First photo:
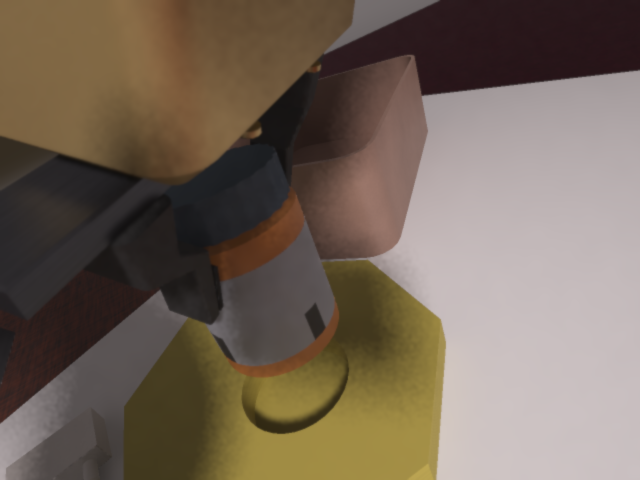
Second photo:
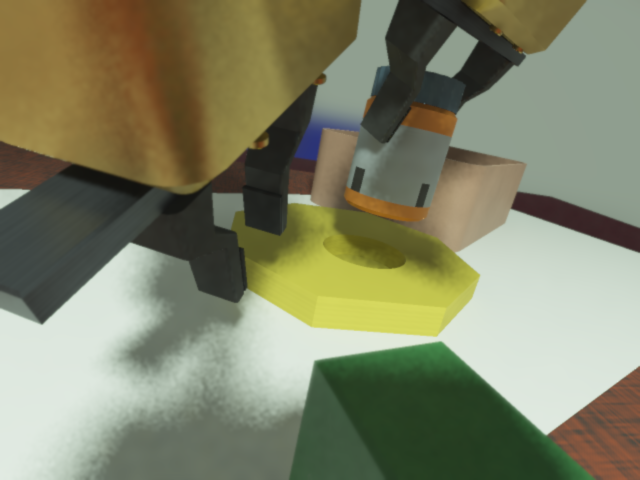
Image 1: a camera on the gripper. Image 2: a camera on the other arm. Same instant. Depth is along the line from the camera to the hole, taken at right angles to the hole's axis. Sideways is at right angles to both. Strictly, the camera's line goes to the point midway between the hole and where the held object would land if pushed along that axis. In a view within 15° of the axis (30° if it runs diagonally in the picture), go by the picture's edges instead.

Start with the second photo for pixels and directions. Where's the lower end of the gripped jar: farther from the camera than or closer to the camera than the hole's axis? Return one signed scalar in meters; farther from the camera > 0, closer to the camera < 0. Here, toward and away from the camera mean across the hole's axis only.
0.0013

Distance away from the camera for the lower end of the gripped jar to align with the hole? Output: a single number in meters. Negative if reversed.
-0.0013

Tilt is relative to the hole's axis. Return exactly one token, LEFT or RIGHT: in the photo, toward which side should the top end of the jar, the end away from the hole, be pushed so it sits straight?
LEFT

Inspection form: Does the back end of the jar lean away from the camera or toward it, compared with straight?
The back end leans 3° away from the camera.

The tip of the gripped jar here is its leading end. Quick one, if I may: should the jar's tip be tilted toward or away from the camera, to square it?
Away

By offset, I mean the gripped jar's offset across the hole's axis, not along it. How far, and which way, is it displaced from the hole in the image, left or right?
4.7 mm right

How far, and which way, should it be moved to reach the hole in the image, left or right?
4.7 mm left
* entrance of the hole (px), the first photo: (294, 377)
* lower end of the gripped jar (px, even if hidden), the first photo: (283, 330)
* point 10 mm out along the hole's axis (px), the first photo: (284, 360)
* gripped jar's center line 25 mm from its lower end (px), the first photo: (257, 276)
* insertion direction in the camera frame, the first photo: [0.32, 0.79, 0.52]
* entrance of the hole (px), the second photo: (364, 250)
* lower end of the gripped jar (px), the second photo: (383, 209)
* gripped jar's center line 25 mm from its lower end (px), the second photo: (397, 159)
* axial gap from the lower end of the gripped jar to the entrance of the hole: 0.0231 m
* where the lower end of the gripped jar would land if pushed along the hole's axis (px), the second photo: (373, 251)
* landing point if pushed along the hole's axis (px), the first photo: (305, 370)

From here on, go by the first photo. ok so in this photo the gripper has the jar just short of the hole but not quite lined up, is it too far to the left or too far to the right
too far to the right

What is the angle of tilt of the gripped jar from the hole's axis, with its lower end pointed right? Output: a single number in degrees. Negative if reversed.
-3
